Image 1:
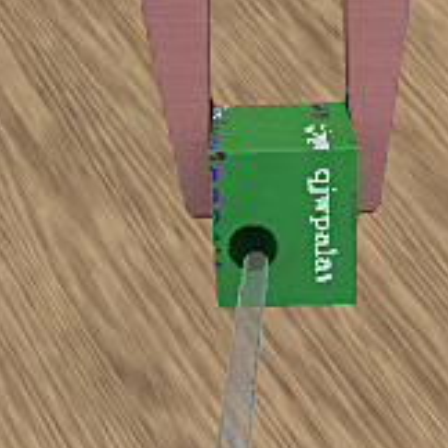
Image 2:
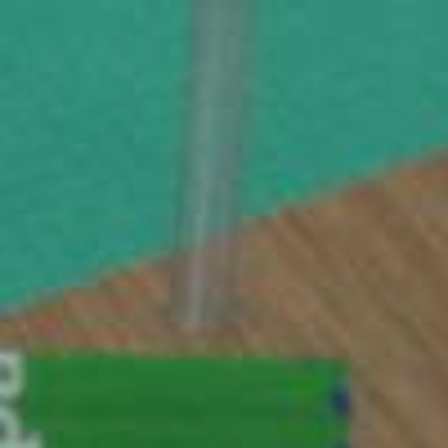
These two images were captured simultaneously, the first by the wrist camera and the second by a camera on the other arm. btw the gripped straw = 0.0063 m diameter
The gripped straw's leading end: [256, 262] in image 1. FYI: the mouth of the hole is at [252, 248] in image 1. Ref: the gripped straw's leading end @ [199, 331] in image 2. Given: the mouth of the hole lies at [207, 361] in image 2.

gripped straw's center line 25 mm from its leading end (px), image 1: [250, 307]
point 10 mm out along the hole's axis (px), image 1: [253, 264]
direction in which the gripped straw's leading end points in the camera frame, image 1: [0.04, -0.42, 0.91]
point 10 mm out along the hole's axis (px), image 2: [210, 252]
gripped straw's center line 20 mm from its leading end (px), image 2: [215, 123]
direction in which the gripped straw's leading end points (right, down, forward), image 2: [-0.08, 0.97, -0.22]
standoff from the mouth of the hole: 2.8 mm
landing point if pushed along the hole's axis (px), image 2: [198, 361]
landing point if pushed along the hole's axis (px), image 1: [256, 258]

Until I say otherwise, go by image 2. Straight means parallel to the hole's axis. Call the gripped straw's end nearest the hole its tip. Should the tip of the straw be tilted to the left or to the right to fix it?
The tip should be tilted to the right.

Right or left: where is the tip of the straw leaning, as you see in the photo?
left

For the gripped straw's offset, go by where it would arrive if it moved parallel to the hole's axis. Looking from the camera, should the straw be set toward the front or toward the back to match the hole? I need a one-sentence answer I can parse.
It should be set toward the front.

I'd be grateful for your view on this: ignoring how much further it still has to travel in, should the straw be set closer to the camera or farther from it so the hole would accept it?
closer

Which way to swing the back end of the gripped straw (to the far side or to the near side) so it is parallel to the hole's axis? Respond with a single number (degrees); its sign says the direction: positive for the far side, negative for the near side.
0
